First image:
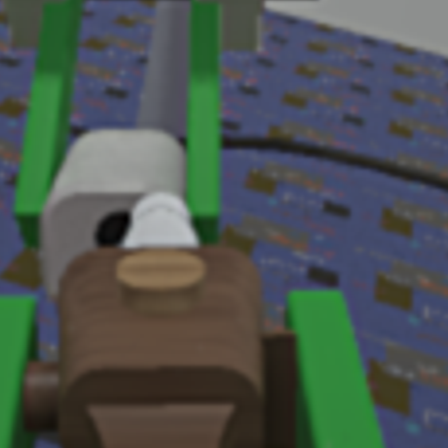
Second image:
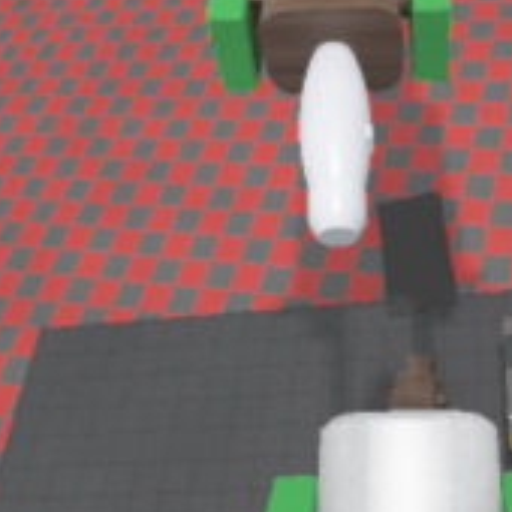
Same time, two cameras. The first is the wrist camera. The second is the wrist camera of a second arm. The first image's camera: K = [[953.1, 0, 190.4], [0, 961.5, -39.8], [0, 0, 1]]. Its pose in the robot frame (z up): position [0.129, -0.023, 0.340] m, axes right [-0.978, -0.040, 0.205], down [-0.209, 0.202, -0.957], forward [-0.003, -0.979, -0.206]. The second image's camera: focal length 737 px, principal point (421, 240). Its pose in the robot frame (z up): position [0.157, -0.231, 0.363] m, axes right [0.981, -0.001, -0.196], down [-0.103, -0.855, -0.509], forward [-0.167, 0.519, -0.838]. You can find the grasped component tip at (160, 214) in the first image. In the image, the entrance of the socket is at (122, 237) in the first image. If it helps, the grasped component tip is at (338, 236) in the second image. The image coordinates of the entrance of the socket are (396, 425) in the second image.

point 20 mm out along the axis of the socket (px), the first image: (111, 285)
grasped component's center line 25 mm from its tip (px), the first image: (160, 285)
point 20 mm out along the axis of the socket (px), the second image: (396, 311)
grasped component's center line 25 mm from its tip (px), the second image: (335, 111)
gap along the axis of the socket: 27 mm
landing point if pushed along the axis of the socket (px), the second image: (331, 401)
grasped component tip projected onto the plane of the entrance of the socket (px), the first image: (168, 159)
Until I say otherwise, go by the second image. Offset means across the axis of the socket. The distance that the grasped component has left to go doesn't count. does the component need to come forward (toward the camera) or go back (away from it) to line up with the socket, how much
back, 15 mm
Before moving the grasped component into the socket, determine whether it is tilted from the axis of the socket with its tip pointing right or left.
right
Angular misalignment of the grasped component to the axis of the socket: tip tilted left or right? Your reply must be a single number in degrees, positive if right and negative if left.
3.2
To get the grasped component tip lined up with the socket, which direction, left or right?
right
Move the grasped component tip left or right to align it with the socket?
right
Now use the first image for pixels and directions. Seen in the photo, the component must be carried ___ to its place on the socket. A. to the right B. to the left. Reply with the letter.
B
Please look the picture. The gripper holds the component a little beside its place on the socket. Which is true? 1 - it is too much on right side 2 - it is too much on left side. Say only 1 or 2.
1
